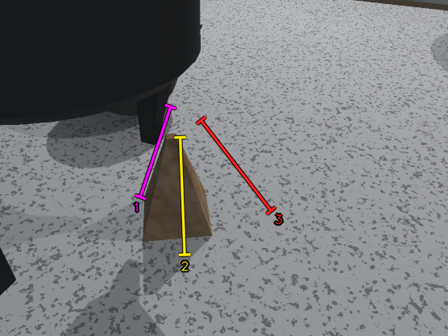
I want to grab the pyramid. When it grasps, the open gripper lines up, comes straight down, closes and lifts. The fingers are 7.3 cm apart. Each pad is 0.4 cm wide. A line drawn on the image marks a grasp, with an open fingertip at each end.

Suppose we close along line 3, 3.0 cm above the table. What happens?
The fingers miss it, and close on air.
